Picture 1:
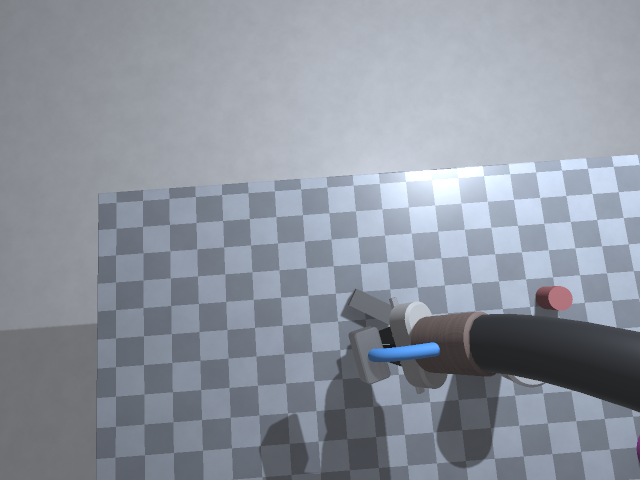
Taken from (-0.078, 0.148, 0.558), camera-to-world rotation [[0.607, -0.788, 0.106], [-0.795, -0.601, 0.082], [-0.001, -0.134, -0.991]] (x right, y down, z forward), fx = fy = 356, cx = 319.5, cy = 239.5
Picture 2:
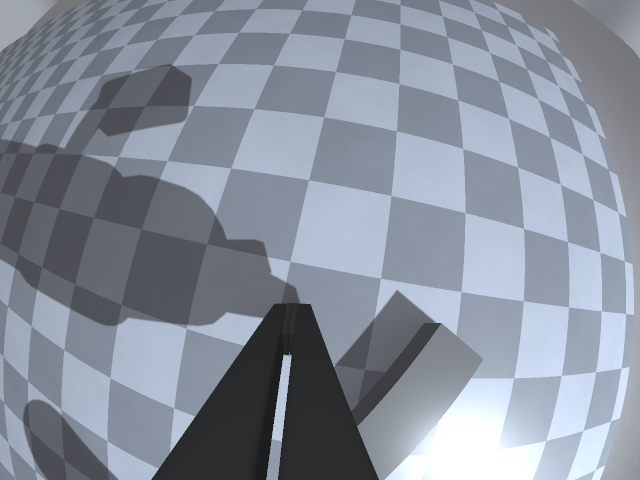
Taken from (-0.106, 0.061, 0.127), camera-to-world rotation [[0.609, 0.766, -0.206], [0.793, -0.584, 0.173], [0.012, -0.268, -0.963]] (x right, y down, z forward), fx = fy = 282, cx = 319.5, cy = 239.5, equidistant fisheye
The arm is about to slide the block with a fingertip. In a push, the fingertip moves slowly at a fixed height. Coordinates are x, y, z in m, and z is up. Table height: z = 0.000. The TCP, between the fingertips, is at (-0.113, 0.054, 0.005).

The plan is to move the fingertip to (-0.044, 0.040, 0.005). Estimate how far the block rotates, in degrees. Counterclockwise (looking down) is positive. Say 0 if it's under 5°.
38

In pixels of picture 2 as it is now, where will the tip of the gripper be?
(363, 447)
